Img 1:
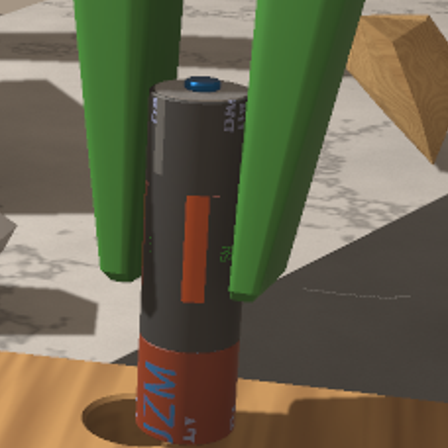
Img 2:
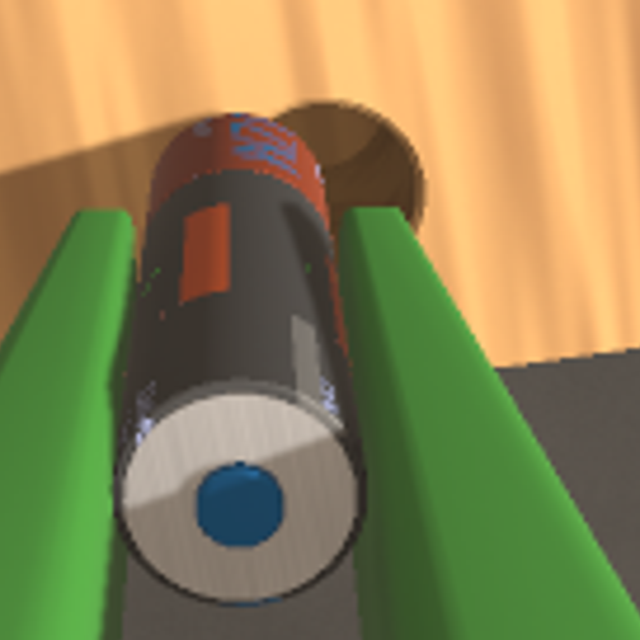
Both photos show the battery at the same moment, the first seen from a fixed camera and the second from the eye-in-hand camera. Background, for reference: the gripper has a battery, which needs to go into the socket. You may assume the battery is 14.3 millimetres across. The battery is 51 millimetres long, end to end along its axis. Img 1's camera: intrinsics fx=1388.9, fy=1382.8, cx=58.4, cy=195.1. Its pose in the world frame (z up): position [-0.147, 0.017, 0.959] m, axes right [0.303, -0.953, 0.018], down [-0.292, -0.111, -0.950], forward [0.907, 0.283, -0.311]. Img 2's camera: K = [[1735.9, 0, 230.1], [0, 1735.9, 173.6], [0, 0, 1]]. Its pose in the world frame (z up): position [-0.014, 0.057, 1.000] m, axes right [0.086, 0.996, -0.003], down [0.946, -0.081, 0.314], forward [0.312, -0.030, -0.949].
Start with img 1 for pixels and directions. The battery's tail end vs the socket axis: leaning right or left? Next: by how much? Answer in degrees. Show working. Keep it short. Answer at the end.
Leading end at (184,424)
50 mm back along its center line: (202,89)
If it were straight, that would be at (202,90)
The difference has a component of 0.5 px right
At about 7.49 px/mm, that's 0.5 / 7.49 = 0.1 mm
Its tail end leans asin(0.1 / 50) = 0° that way
Answer: 0°

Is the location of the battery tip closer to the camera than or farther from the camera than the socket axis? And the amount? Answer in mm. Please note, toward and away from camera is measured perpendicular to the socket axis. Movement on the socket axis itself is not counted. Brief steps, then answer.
Img 1: leading end at (184,424), socket at (139,418)
Img 2: leading end at (236,194), socket at (322,197)
Let g be the gap along the axis, d the offset away from img 1's camera, and s the offset to the right in img 1
s ≈ 6.7 mm
In img 1 it looks -0.4 mm out along the axis: 0.89 g + 0.46 d - 0.01 s = -0.4
In img 2 it looks -1.2 mm out along the axis: 0.33 g + 0.93 d + 0.14 s = -1.2
Solving: g = 1.0 mm, d = -2.7 mm
Answer: closer, 2.7 mm
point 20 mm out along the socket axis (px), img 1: (144,293)
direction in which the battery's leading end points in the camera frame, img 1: [-0.02, 0.95, 0.30]
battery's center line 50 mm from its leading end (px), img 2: (239,499)
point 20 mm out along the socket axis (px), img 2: (336,287)
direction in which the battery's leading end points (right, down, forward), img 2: [0.00, -0.33, 0.95]
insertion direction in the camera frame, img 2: [0.00, -0.31, 0.95]
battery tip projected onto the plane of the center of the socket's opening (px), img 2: (236,190)
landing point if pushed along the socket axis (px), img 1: (184,429)

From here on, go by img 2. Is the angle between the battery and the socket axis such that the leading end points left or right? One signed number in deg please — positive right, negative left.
0
